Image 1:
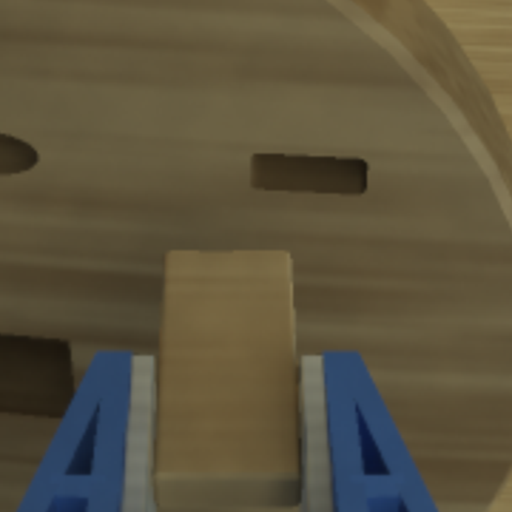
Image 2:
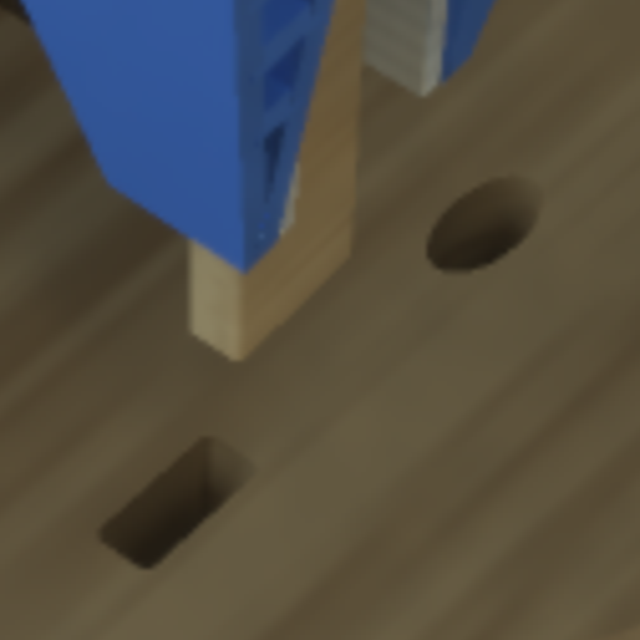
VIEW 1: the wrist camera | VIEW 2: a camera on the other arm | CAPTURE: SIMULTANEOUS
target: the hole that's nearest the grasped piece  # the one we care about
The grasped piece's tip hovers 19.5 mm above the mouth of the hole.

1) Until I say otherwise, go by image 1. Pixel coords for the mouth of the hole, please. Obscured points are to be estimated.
(308, 174)

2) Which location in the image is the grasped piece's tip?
(227, 266)

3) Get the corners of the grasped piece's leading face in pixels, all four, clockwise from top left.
(167, 251), (286, 251), (285, 280), (168, 280)

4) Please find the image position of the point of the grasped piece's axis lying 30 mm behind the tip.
(227, 466)

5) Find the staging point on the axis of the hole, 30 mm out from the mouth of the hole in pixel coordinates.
(293, 340)

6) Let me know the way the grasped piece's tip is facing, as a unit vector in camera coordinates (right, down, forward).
[0.00, -0.51, 0.86]

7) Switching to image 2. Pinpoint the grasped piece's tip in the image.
(271, 292)

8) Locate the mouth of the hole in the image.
(178, 501)

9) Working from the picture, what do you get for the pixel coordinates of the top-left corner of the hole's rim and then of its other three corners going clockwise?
(92, 535), (208, 431), (262, 468), (147, 573)

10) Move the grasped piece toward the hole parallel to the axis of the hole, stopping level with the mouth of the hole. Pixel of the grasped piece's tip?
(251, 449)

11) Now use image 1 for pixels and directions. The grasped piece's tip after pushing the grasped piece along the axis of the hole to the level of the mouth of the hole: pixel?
(242, 164)

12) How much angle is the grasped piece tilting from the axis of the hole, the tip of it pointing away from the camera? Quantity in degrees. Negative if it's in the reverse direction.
0

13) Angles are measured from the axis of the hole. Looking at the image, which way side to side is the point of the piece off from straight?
Left

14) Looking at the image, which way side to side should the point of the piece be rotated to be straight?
Right

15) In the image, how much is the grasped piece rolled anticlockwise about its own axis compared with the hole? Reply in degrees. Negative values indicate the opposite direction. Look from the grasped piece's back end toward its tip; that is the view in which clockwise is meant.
0

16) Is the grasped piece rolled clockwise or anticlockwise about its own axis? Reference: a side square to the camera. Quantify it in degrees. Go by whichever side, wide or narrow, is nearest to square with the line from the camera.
0 deg
